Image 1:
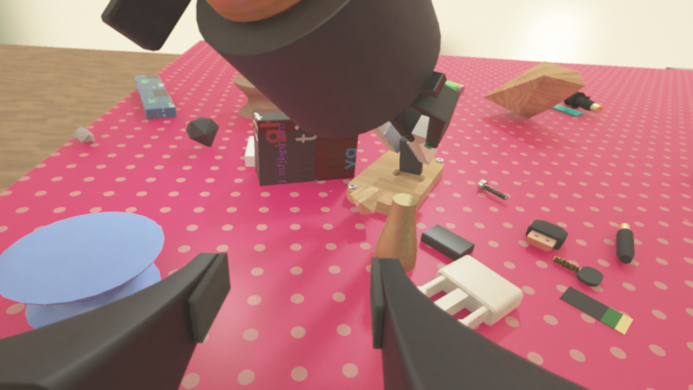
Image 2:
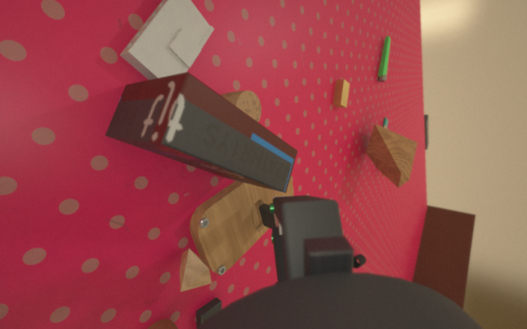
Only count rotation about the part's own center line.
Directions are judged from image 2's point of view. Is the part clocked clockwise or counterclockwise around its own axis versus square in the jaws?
Counterclockwise

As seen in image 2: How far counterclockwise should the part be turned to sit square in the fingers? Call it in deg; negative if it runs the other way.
-11

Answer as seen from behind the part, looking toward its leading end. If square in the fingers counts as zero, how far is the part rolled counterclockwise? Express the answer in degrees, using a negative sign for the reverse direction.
11
